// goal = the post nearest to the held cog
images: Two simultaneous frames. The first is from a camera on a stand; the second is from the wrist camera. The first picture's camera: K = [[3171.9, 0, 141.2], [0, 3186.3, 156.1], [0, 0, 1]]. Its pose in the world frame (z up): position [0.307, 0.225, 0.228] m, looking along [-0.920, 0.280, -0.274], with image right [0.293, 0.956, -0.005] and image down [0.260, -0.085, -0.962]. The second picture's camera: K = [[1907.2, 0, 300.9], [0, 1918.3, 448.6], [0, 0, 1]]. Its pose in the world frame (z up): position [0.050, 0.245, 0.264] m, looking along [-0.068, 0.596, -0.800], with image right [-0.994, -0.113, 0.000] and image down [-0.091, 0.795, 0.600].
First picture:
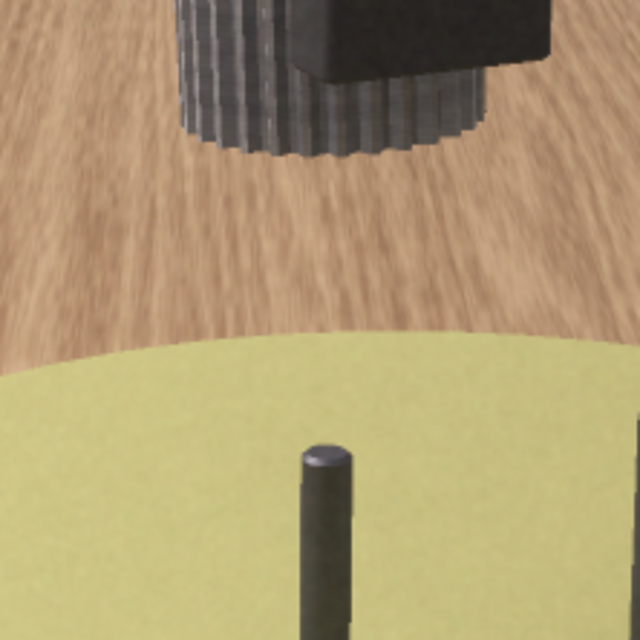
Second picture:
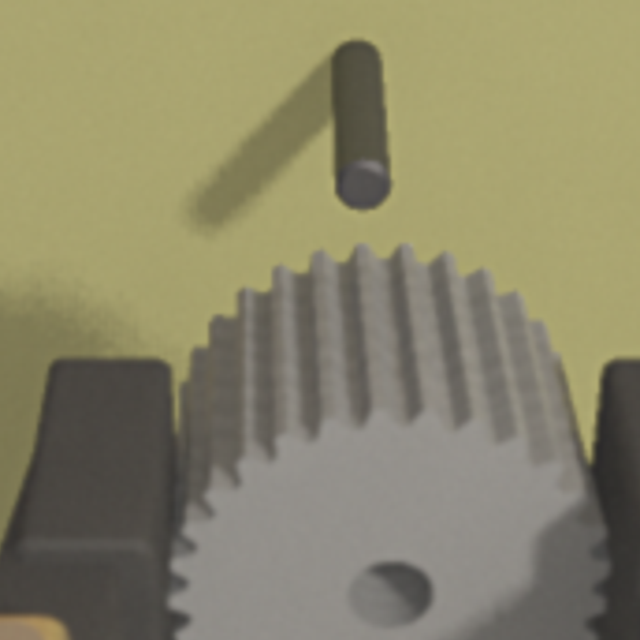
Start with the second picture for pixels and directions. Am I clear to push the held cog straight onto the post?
Yes. It's lined up and straight, so push it straight on.
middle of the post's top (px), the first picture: (327, 451)
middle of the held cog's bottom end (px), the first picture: (332, 116)
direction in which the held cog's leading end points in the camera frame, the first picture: [0.05, 0.96, 0.26]
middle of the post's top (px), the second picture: (363, 188)
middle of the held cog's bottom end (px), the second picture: (372, 415)
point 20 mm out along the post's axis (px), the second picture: (369, 312)
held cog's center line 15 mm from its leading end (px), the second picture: (385, 538)
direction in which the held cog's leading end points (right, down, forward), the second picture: [-0.03, -0.57, 0.82]
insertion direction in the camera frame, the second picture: [0.00, -0.60, 0.80]
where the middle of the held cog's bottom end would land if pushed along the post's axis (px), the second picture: (361, 190)
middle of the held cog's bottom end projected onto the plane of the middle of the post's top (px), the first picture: (329, 452)
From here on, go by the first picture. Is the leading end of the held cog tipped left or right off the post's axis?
right
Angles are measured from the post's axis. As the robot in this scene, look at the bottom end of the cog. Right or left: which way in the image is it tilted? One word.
right
